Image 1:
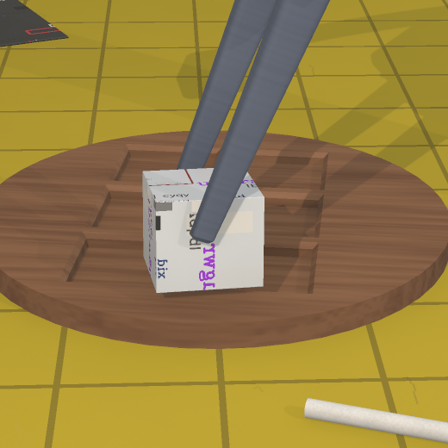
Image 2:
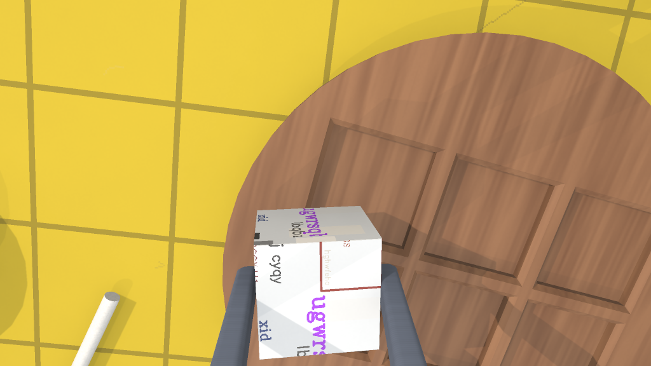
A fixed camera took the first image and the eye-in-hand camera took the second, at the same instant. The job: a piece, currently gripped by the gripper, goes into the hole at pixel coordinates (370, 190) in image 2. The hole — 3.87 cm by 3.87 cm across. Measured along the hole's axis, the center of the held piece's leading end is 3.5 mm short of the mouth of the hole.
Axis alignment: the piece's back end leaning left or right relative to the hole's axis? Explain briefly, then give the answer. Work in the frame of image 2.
Leading end at [310, 255]
30 mm back along its center line: [319, 296]
If it were straight, that would be at [309, 295]
The difference has a component of 8.7 px right
At about 3.35 px/mm, that's 8.7 / 3.35 = 2.6 mm
Its back end leans asin(2.6 / 30) = 5° that way, so its leading end points left
So: right
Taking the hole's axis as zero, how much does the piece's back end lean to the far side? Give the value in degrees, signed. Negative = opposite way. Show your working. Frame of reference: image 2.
If it were straight, the piece would be seen about 23° from end-on
It's seen about 24° from end-on
Its back end leans 24 - 23 = 1° to the far side, so its leading end points to the near side
So: 1
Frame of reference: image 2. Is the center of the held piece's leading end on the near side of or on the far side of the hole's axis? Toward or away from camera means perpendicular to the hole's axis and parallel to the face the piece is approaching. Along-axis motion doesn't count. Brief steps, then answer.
Image 2: leading end at [310, 255], hole at [370, 190]
Image 1: leading end at [201, 271], hole at [128, 258]
Let g be the gap along the axis, d the offset away from image 2's camera, and s the offset to the right in image 2
s ≈ -26.4 mm
In image 2 it looks 10.5 mm out along the axis: 0.28 g + 0.91 d + 0.29 s = 10.5
In image 1 it looks -5.4 mm out along the axis: 0.9 g + 0.12 d + 0.41 s = -5.4
Solving: g = 3.5 mm, d = 18.9 mm
So: far side
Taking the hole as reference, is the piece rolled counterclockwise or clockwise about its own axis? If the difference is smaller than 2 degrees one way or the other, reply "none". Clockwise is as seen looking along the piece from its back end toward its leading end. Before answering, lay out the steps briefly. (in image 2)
Across its leading end, its midline runs from [259, 258] to [359, 252]
Matched to the hole, that would run from [261, 245] to [357, 265]
So it's rolled about 16° counterclockwise
So: counterclockwise
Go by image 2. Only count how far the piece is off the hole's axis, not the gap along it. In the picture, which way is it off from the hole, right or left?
left
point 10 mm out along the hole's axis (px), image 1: [127, 232]
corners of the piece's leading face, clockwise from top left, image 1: [143, 256], [243, 250], [263, 286], [156, 293]
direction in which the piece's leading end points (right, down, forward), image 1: [-0.01, 0.96, 0.26]
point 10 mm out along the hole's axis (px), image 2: [374, 197]
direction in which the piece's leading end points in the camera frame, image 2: [-0.12, -0.24, 0.96]
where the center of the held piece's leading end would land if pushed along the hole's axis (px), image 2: [310, 252]
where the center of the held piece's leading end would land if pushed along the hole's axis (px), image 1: [201, 280]
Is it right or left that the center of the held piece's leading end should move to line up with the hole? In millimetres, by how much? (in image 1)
left, 26.2 mm
